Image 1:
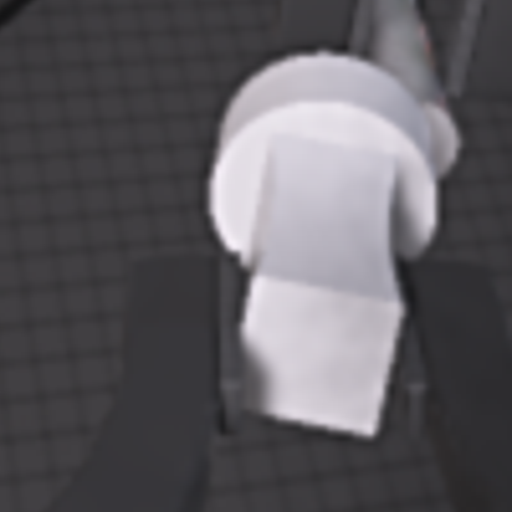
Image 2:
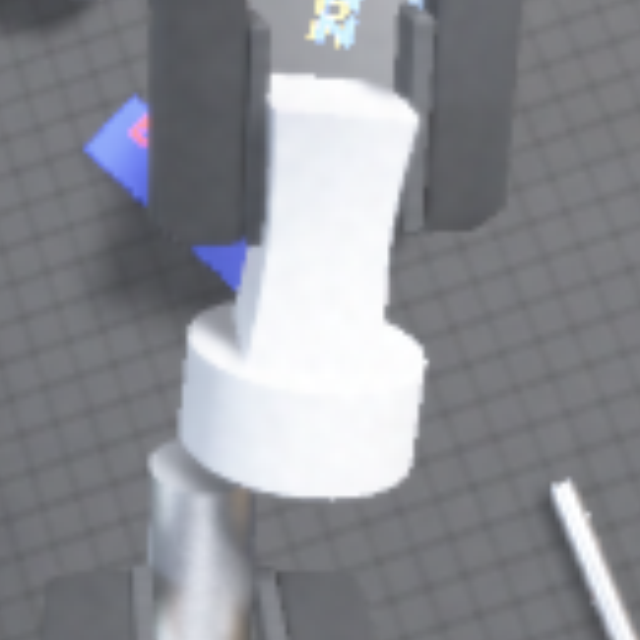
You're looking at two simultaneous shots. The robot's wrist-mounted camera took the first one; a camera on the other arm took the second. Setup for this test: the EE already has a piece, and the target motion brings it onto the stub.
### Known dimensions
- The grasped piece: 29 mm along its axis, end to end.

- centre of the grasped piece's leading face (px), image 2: (294, 444)

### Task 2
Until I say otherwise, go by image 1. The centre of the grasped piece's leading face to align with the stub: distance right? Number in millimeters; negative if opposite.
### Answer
7.2

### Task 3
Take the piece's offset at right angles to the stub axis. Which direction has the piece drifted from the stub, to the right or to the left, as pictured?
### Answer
It has drifted to the left.
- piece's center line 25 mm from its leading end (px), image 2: (329, 140)
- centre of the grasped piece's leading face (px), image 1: (326, 148)

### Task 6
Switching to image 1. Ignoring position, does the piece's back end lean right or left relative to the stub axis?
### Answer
left

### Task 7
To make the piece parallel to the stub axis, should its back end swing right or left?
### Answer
right
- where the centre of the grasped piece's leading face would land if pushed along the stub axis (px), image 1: (325, 142)
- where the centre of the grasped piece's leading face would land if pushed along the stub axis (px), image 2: (293, 456)
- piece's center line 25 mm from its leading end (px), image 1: (316, 325)
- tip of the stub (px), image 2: (203, 464)

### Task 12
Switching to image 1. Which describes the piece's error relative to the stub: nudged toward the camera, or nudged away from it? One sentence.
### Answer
It's nudged toward the camera.
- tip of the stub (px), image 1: (409, 143)
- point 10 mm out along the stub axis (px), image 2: (205, 349)
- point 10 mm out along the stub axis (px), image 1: (423, 199)
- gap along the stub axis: 1.1 mm

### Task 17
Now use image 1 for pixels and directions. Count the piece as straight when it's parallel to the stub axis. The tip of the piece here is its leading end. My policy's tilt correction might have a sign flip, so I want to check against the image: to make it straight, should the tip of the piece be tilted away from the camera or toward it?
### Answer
The tip should be tilted away from the camera.

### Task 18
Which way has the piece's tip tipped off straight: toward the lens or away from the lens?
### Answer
Toward the lens, by 2°.

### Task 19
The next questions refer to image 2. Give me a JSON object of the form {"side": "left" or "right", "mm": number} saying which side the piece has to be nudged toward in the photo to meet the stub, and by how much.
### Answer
{"side": "left", "mm": 7.1}

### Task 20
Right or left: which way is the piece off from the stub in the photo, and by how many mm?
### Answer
Right, 7.1 mm
